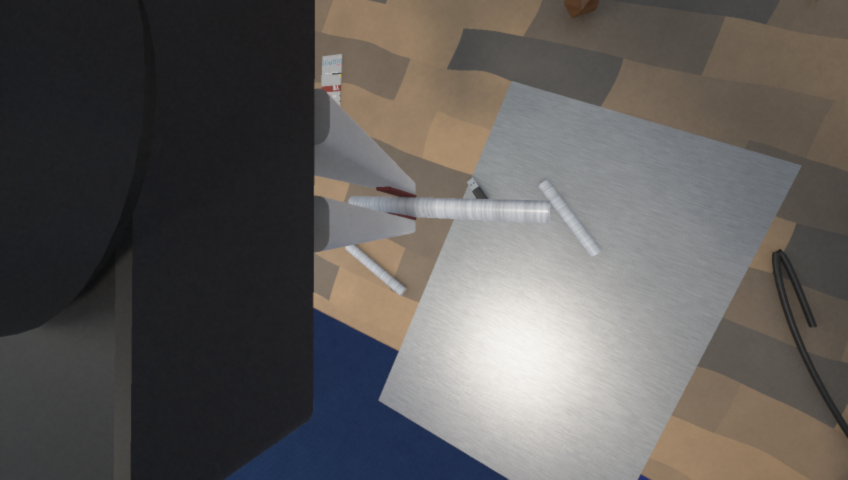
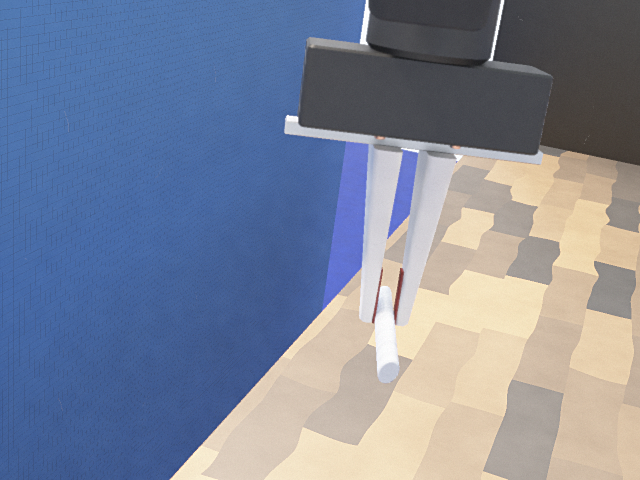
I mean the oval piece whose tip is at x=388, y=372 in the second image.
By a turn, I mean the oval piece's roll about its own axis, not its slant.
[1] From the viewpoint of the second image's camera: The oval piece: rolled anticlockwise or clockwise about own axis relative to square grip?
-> clockwise

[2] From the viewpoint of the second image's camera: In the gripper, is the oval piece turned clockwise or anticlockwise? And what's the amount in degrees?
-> 21 deg clockwise

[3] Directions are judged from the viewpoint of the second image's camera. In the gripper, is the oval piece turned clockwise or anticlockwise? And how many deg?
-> 21 deg clockwise
